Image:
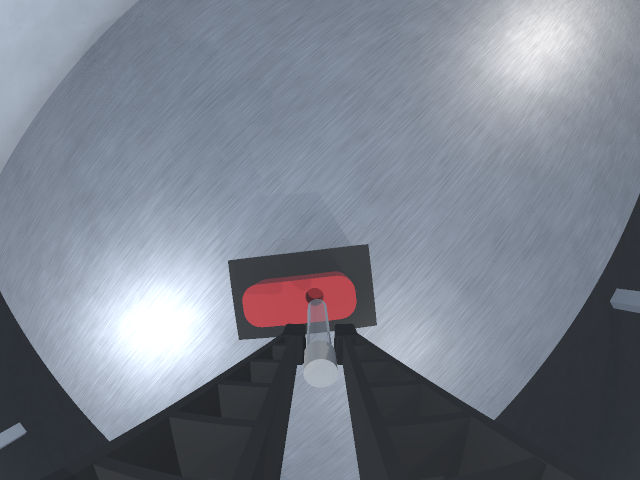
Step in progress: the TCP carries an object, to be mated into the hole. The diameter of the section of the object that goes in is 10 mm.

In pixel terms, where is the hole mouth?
(314, 296)

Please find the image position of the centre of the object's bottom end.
(317, 307)

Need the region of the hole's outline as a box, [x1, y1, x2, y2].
[305, 287, 323, 305]

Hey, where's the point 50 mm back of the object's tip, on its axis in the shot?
(319, 352)

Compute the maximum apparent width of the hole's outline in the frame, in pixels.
18 px

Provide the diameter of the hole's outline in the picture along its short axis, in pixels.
18 px

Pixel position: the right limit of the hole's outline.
(323, 296)

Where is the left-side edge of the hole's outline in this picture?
(305, 296)

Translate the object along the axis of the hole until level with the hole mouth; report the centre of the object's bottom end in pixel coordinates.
(317, 300)

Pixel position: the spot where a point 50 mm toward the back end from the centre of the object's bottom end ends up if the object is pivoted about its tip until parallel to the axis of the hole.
(316, 330)

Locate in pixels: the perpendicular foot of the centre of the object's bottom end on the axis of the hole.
(313, 303)

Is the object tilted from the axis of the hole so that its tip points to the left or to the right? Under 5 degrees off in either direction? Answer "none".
none

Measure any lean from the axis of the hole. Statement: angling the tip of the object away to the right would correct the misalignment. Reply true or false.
true

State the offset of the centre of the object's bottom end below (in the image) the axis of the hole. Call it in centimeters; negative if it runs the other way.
0.21

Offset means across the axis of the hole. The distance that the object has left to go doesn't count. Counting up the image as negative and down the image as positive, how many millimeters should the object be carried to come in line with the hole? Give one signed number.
-2.1 mm

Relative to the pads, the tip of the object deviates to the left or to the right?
Left

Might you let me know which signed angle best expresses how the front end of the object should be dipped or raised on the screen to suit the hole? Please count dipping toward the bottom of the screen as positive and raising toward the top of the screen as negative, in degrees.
+11°

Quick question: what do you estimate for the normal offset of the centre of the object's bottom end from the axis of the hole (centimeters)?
0.28 cm
